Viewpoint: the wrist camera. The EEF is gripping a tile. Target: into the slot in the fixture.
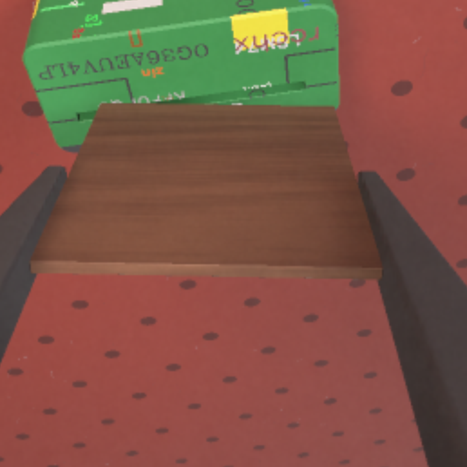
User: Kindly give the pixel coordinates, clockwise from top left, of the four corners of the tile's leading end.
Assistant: (101, 102), (333, 105), (332, 114), (102, 110)
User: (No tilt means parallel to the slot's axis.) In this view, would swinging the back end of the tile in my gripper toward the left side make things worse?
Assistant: Yes
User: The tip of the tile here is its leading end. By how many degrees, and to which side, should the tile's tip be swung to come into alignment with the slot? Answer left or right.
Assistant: 5 degrees, left
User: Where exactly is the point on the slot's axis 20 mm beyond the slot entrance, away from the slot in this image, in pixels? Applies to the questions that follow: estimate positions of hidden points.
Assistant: (193, 154)
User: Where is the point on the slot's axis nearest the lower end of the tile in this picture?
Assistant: (191, 115)
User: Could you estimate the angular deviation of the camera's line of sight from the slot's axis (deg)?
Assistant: 47 degrees
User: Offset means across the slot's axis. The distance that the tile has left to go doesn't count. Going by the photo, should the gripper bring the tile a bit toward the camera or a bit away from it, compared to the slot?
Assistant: A bit away from the camera, 2.2 mm.
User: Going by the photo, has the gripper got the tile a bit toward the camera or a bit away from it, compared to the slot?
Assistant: A bit toward the camera, 2.2 mm.
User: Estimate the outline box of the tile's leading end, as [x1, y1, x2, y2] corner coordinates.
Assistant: [101, 102, 333, 114]
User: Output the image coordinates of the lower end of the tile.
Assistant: (217, 108)
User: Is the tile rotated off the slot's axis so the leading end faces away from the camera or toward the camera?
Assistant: Away
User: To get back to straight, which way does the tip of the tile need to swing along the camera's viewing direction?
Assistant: Toward the camera
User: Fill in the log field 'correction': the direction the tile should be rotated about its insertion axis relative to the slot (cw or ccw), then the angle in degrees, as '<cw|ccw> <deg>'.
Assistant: ccw 7
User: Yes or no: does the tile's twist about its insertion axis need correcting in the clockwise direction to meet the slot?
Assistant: No
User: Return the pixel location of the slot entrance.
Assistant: (191, 101)
